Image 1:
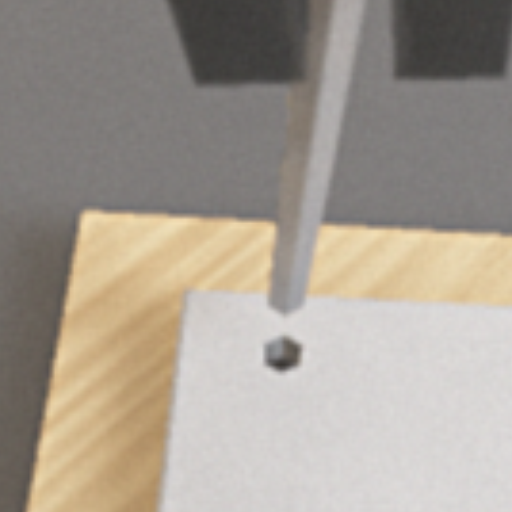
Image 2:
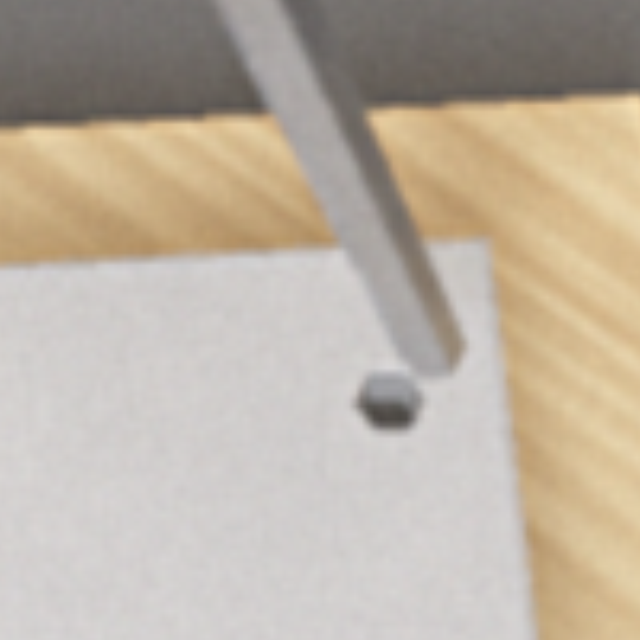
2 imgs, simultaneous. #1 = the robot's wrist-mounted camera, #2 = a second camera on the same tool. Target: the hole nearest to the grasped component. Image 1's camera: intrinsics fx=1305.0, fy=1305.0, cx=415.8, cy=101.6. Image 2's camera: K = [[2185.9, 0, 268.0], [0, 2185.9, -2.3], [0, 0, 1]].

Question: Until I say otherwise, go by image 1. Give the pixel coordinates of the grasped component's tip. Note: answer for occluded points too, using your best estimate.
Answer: (286, 297)
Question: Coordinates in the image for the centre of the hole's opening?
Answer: (282, 353)
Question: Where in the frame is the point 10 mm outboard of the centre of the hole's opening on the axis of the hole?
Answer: (285, 306)
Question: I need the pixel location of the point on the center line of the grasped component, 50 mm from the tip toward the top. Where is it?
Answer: (318, 85)
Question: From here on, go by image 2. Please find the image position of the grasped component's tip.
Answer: (433, 351)
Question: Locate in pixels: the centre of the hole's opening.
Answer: (390, 400)
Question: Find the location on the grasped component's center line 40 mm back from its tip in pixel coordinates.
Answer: (293, 58)
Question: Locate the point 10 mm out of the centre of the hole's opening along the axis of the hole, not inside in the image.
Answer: (397, 340)
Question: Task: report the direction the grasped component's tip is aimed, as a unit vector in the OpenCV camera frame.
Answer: [0.23, 0.48, 0.85]
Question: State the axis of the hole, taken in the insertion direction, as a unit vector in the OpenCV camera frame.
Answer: [0.00, 0.52, 0.85]
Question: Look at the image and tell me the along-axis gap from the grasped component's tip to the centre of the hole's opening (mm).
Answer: 7.9 mm
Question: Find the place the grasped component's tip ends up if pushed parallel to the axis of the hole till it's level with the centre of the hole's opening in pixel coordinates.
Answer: (426, 397)
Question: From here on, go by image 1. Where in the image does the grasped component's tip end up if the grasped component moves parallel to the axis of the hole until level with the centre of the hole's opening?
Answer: (283, 334)
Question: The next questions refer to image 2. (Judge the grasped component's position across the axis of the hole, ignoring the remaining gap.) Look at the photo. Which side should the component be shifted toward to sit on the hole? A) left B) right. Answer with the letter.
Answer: A
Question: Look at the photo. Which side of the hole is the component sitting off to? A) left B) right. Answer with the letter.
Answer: B
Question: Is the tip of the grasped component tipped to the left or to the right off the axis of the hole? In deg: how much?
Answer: right, 12°
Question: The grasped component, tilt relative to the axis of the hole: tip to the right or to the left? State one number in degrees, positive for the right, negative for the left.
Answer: +12
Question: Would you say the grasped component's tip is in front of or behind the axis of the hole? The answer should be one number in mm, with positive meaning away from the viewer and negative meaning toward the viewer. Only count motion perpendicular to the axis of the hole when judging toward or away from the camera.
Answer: +0.5
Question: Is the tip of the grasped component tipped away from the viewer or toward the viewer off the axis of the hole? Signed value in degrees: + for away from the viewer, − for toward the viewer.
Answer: +4
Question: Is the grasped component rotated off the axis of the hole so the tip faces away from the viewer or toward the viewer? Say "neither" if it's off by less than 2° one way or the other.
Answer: away
